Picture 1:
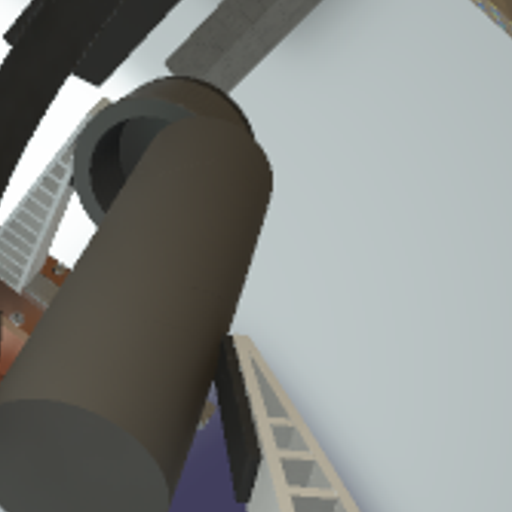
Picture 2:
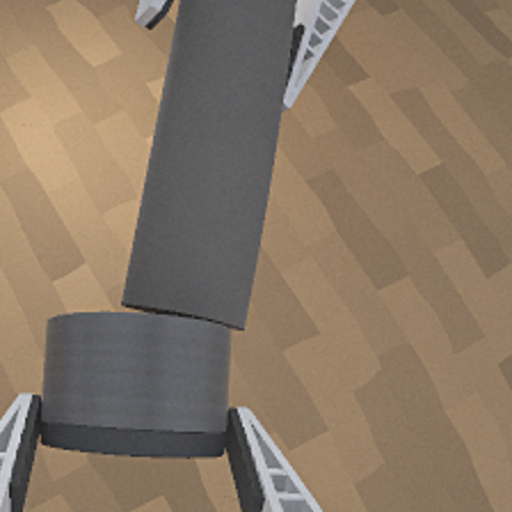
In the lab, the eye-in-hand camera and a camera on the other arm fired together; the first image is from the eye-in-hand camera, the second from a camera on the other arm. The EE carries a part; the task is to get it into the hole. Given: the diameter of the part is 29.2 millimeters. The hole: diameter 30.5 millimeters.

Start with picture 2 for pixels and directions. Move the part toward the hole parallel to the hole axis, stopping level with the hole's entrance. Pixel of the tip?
(181, 334)

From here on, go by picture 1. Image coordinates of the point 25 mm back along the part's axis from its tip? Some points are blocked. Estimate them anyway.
(182, 232)

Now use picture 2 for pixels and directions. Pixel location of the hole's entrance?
(139, 325)

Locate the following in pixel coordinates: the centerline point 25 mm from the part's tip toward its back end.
(202, 214)

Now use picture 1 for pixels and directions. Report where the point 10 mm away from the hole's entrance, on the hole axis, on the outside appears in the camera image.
(136, 193)

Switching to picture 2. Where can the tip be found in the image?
(182, 317)

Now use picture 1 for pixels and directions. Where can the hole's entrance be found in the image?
(150, 179)

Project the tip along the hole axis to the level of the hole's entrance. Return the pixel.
(212, 172)

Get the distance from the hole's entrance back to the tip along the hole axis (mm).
4.0

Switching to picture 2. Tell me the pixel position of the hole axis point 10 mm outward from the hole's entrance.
(141, 279)

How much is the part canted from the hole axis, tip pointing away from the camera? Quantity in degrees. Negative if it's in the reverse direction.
+5

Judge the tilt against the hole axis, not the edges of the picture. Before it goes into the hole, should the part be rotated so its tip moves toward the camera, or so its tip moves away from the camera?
It should be rotated so its tip moves toward the camera.

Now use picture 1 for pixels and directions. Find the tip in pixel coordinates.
(207, 177)

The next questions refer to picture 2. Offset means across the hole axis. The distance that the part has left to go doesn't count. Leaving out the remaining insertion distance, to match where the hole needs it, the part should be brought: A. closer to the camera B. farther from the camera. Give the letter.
A

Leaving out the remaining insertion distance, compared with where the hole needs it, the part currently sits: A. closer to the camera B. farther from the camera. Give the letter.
B
